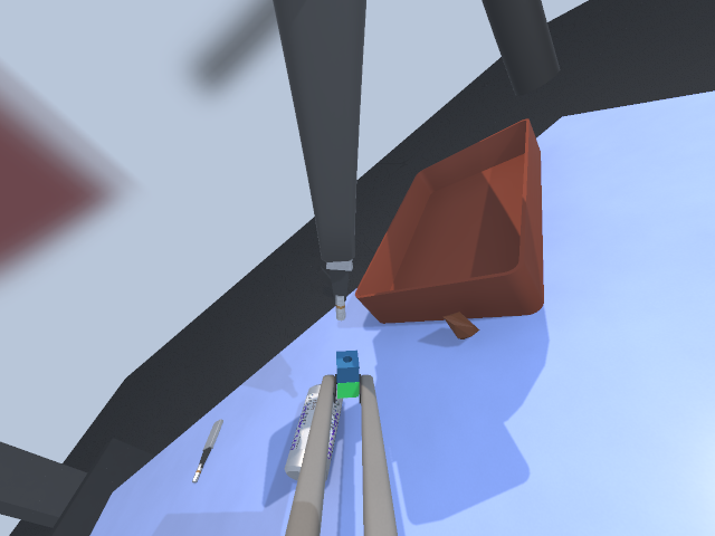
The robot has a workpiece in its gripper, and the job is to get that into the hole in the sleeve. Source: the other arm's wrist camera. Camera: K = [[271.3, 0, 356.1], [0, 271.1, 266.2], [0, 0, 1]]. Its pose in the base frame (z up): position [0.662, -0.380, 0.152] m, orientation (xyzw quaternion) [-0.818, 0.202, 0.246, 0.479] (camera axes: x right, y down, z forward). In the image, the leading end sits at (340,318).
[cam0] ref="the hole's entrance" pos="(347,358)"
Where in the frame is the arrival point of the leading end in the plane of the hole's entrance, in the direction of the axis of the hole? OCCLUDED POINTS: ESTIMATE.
(341,359)
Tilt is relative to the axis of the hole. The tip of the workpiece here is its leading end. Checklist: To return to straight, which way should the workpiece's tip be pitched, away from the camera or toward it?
The tip should be pitched 4° away from the camera.
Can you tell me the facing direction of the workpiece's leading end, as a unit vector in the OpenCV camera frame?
[0.00, 0.91, 0.41]
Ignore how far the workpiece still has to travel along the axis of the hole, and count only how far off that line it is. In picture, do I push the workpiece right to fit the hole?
Yes
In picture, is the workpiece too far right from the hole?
No
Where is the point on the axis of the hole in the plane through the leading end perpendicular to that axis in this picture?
(347,317)
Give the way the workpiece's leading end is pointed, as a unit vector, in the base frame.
[-0.60, -0.06, -0.79]
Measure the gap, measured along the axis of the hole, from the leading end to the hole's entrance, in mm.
28.0 mm
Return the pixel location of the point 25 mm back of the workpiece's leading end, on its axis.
(339,272)
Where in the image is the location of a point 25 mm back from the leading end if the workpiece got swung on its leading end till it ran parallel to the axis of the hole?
(340,274)
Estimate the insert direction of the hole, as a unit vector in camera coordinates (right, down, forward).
[-0.01, 0.89, 0.46]
